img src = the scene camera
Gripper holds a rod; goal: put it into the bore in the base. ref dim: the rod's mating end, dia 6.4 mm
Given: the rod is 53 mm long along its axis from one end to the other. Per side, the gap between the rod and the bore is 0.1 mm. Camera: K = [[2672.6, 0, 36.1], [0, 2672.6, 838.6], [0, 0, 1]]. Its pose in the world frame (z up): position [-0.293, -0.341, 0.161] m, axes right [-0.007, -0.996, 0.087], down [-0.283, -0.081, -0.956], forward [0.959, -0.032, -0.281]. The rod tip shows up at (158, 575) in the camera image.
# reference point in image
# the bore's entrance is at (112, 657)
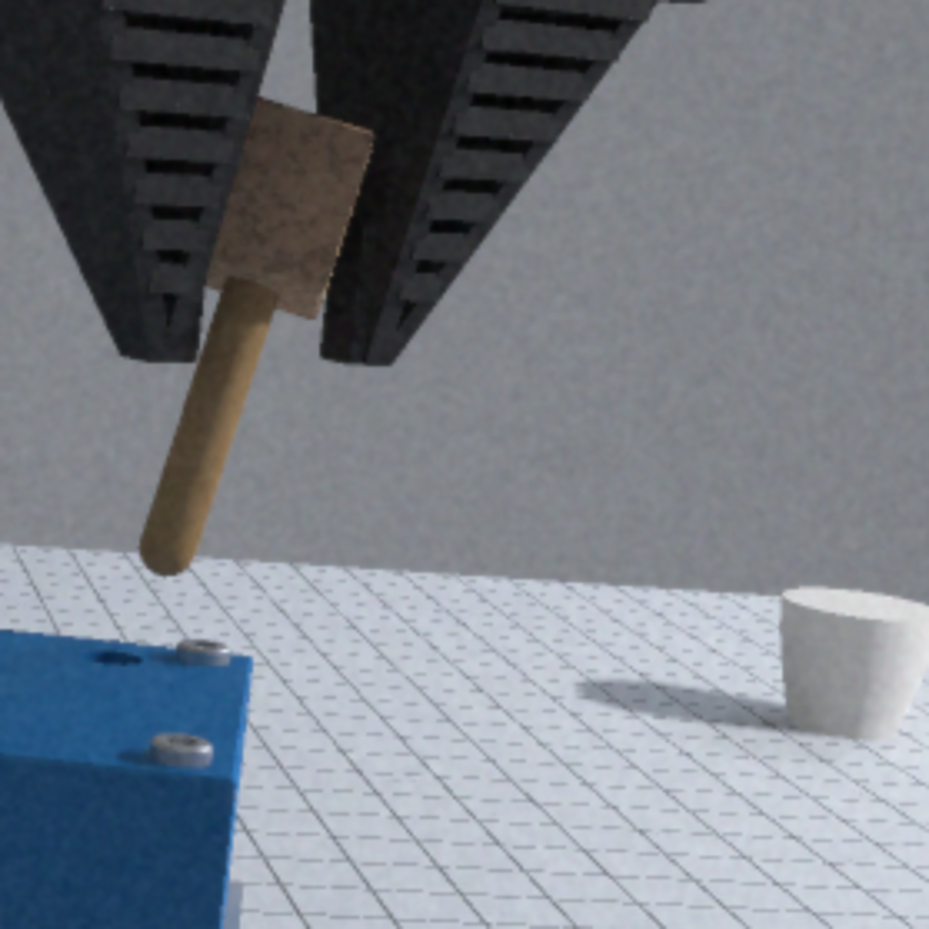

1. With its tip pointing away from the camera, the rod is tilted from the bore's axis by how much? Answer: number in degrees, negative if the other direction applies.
-16
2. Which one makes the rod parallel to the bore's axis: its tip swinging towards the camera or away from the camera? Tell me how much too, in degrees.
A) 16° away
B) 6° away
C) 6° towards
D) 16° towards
A
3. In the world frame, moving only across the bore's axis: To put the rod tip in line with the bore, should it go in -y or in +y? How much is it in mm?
5 mm +y
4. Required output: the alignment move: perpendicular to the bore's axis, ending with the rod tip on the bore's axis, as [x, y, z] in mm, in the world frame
[-12.9, 5.0, 0.0]
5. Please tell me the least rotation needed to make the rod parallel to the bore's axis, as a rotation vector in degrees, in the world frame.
[-13, -15, 0]
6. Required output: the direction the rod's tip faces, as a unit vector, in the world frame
[-0.26, 0.23, -0.94]
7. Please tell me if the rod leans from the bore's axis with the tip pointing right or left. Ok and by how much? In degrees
12° left
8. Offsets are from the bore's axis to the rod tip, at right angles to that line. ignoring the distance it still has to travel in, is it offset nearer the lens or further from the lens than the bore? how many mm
further from the lens, 13 mm
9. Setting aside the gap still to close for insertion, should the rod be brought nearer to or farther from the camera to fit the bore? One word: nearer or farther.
nearer
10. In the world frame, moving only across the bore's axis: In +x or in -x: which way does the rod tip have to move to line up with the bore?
-x
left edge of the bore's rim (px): (81, 654)
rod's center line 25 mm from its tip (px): (227, 363)
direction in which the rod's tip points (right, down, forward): [-0.31, 0.95, 0.01]
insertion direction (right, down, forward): [-0.09, 0.96, 0.28]
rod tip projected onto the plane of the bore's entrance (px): (152, 636)
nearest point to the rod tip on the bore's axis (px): (118, 593)
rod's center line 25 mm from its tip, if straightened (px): (181, 351)
